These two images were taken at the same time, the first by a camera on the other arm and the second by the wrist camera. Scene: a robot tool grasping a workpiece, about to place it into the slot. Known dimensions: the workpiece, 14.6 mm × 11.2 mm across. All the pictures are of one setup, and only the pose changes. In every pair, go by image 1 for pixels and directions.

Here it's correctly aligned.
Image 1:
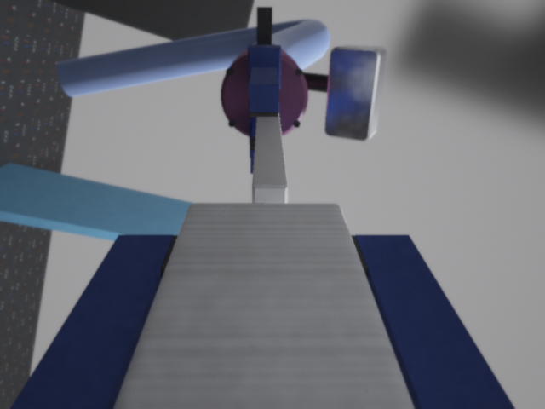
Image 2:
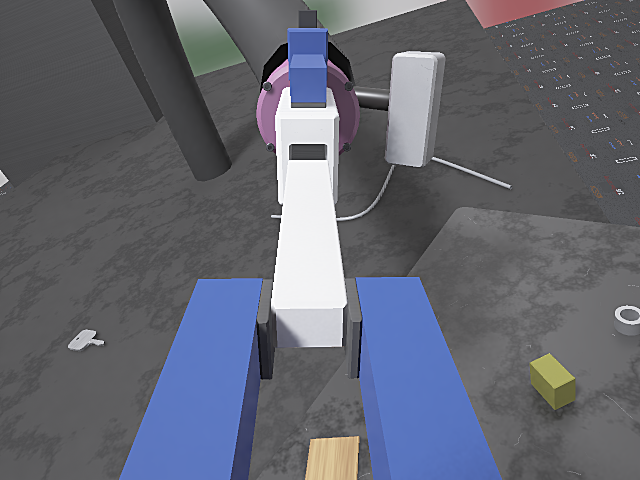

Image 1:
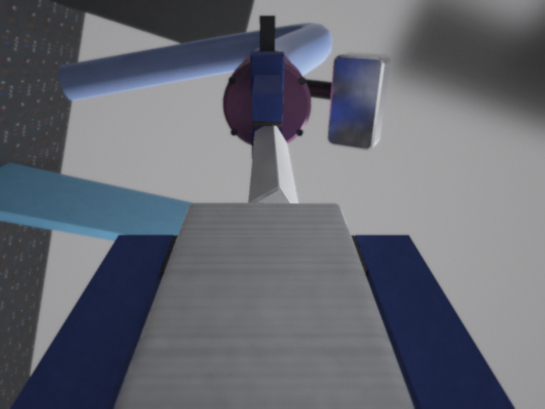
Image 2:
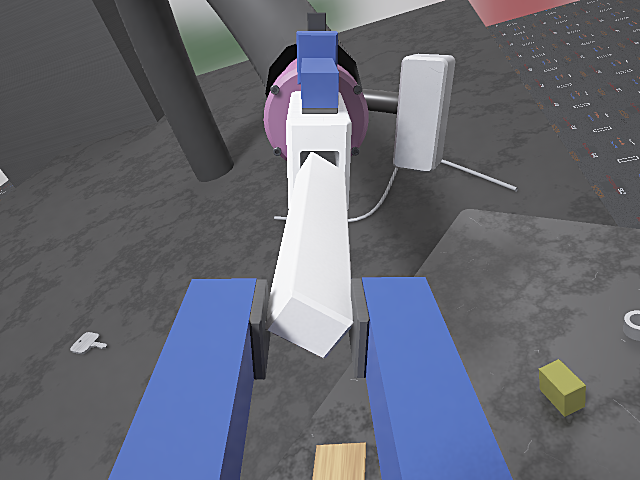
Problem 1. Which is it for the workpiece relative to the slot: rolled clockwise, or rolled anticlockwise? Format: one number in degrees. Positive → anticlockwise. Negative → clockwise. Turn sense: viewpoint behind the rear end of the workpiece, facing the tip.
-31.7

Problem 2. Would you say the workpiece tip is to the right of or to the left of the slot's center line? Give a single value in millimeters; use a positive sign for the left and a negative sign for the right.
-1.6

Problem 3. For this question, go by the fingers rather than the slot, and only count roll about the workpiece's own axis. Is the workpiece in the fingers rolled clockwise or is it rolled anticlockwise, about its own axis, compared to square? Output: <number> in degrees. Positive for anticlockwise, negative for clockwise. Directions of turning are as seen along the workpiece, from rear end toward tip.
-31.7
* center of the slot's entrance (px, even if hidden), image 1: [270, 239]
